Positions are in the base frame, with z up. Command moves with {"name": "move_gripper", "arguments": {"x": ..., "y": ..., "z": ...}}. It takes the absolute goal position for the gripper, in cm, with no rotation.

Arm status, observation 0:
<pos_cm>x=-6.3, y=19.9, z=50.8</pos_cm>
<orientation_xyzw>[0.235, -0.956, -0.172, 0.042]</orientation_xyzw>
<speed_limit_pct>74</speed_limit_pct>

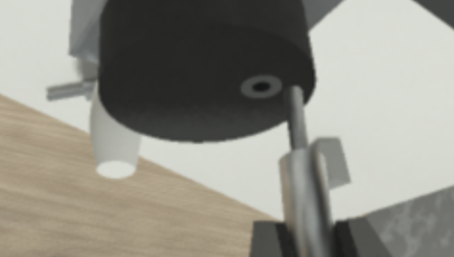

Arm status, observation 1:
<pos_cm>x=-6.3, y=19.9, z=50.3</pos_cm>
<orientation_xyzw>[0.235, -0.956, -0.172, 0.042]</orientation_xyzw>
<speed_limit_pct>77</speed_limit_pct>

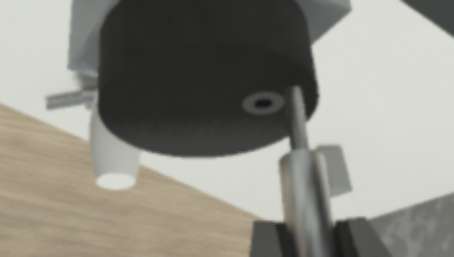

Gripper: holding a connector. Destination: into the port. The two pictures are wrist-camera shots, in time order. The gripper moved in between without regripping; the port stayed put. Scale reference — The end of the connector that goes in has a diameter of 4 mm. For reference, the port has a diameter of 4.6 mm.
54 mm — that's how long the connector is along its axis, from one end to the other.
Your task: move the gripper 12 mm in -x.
{"name": "move_gripper", "arguments": {"x": -7.5, "y": 19.9, "z": 50.3}}
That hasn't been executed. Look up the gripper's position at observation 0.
x=-6.3, y=19.9, z=50.8
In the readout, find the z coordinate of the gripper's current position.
50.3
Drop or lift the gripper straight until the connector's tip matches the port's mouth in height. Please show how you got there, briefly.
Now at x=-6.3, y=19.9, z=50.3
Move by x=0.0, y=0.0, z=-0.2
x: -6.3 + 0.0 = -6.3
y: 19.9 + 0.0 = 19.9
z: 50.3 - 0.2 = 50.1
So: {"name": "move_gripper", "arguments": {"x": -6.3, "y": 19.9, "z": 50.1}}
